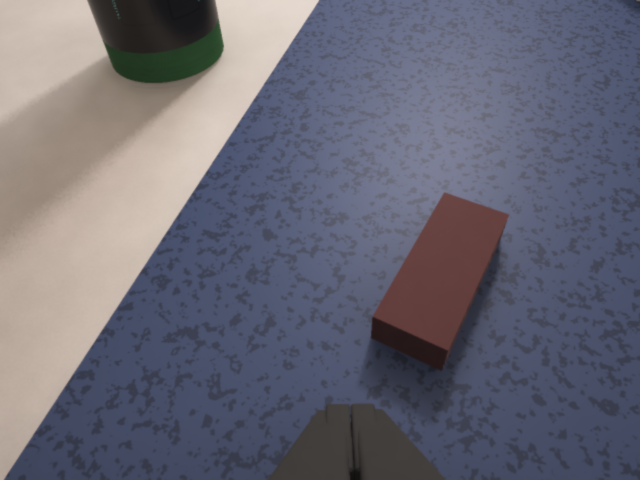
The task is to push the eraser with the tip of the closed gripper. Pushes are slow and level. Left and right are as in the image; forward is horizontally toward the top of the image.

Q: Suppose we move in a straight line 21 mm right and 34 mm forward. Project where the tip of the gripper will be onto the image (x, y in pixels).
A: [418, 305]

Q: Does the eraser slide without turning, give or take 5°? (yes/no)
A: yes

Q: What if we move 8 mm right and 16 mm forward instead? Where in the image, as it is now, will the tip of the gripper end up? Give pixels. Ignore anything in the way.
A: [378, 362]
